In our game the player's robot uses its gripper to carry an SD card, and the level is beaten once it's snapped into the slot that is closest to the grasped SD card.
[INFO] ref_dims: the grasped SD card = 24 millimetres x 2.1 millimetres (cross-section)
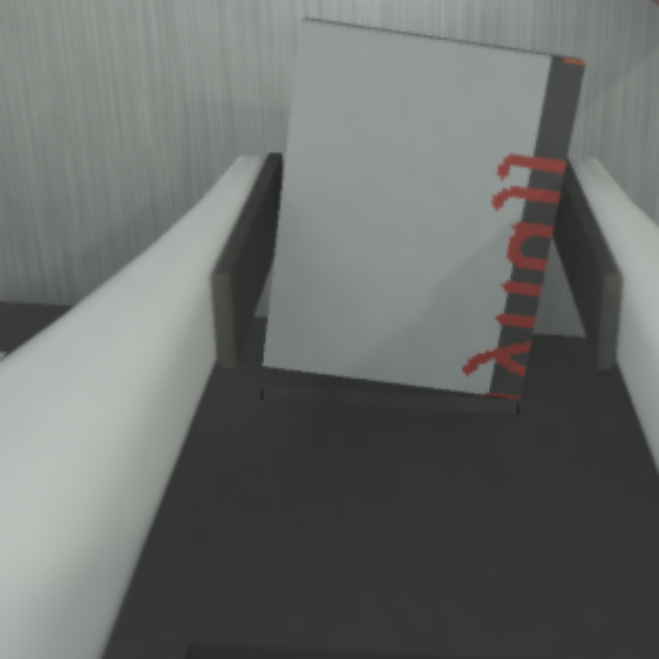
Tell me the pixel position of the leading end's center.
(392, 378)
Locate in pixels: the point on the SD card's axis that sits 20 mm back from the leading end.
(423, 175)
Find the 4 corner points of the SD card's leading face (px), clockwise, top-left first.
(265, 357), (517, 389), (519, 400), (262, 367)
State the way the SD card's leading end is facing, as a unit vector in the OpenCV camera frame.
[-0.15, 0.95, 0.29]
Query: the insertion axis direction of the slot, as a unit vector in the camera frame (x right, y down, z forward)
[-0.07, 0.93, 0.35]
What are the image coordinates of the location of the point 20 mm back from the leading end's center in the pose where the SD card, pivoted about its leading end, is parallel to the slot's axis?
(405, 177)
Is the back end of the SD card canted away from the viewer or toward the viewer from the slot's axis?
away
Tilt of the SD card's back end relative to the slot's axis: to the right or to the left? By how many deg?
4.4 degrees right
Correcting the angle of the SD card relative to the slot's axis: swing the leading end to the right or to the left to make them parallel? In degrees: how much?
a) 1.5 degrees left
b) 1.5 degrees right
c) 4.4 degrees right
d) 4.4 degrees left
c
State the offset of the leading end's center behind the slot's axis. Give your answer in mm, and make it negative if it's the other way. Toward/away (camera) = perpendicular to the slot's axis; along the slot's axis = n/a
0.0
